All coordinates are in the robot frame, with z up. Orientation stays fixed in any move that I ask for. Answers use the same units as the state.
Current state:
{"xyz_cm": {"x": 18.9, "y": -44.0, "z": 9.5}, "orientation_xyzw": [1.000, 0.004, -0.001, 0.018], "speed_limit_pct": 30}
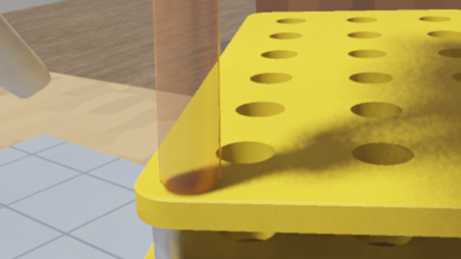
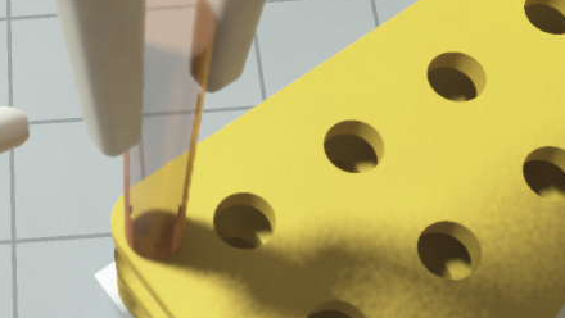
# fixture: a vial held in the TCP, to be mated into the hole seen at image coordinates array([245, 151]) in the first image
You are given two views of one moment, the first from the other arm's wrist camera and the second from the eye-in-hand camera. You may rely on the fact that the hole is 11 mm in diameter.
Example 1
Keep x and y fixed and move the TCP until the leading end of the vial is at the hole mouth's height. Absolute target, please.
{"x": 18.9, "y": -44.0, "z": 9.5}
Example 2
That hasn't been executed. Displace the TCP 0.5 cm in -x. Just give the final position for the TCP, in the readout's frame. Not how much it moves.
{"x": 18.4, "y": -44.0, "z": 9.5}
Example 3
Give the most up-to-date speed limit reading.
30%
